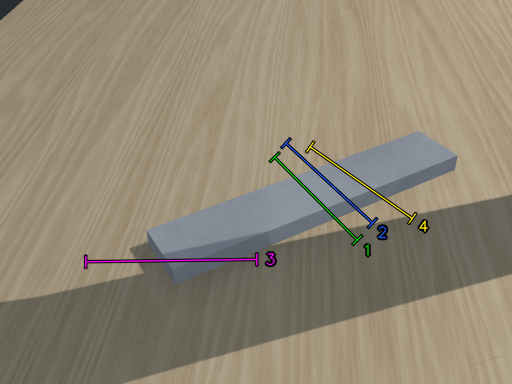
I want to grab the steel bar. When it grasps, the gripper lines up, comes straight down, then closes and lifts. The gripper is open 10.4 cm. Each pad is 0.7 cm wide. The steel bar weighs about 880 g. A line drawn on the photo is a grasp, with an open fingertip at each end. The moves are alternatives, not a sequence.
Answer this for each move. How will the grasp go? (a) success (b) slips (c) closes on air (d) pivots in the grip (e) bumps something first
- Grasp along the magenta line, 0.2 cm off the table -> b
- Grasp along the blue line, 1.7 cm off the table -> c
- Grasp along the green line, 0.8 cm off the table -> a
